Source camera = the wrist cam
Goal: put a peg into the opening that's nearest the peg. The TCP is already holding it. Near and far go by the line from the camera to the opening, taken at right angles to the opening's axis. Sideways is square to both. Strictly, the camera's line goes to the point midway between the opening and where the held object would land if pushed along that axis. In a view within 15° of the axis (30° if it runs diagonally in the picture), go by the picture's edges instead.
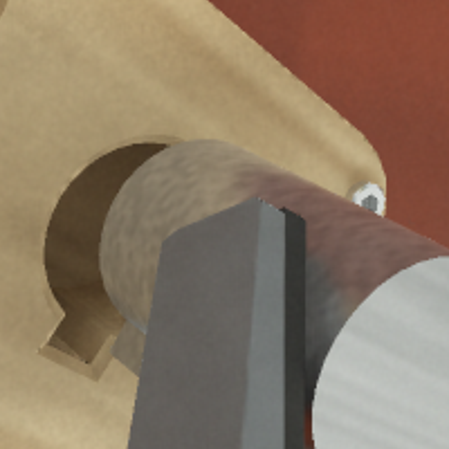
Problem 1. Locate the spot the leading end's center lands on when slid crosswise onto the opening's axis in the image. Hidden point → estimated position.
[180, 269]

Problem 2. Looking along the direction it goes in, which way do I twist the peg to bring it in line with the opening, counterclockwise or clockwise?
Twist it 5° clockwise.

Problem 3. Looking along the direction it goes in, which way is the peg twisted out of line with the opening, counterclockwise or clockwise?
It's twisted 5° counterclockwise out of line.

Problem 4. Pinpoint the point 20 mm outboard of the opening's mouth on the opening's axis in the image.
[265, 327]

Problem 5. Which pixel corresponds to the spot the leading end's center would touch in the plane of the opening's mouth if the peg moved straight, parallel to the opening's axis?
[158, 218]

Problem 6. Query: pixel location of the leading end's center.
[194, 240]

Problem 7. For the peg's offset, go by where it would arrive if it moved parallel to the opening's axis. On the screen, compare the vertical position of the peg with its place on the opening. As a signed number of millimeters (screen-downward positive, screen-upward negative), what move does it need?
+2.8 mm

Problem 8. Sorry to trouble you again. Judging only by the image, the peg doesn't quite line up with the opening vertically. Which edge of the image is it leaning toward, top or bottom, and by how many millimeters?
Top, 2.8 mm

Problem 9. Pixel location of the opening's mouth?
[145, 245]

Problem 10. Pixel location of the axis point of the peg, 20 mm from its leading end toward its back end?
[330, 325]

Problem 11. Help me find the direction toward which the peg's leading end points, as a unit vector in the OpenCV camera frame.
[-0.60, -0.38, 0.70]

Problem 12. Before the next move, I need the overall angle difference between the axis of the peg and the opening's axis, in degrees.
0
